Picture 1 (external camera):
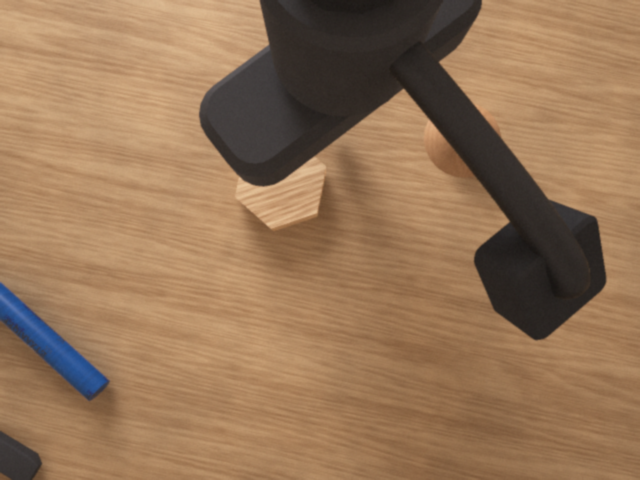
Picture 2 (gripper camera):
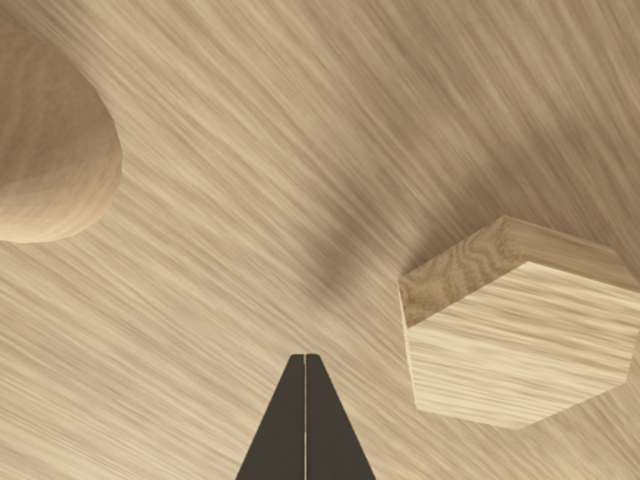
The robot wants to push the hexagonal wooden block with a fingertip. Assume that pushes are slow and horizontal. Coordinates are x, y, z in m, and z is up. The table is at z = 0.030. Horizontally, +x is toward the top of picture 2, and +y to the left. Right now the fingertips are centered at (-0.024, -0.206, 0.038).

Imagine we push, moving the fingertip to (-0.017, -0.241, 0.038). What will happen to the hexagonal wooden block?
It slides along with almost no turn.

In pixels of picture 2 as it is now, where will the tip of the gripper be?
(437, 338)

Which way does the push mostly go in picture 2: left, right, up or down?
right

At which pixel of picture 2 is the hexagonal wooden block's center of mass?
(511, 331)

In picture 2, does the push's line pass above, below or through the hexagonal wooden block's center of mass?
Through it

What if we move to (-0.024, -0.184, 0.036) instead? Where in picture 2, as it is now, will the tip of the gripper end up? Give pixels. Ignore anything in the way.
(220, 356)
